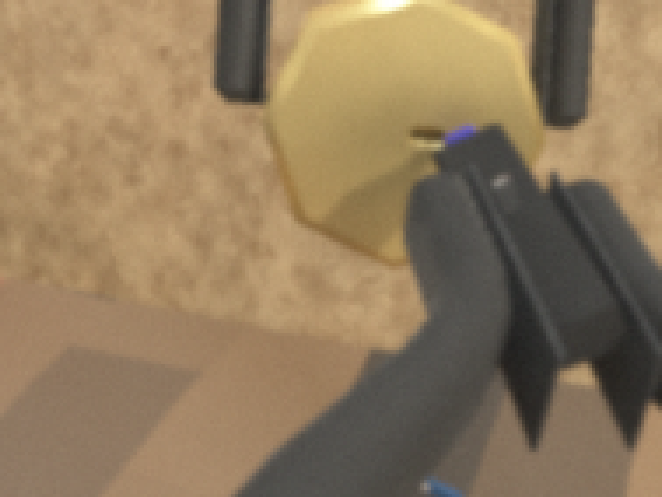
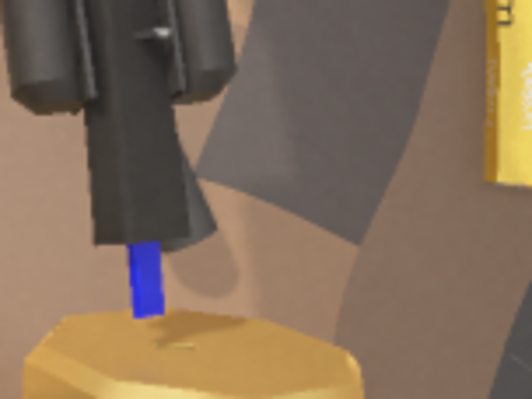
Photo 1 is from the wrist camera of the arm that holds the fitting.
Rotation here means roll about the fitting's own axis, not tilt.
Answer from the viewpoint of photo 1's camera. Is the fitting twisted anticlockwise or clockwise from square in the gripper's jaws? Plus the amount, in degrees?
Anticlockwise, 29 degrees
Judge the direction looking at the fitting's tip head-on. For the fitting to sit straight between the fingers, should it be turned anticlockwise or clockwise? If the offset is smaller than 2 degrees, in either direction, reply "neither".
Anticlockwise
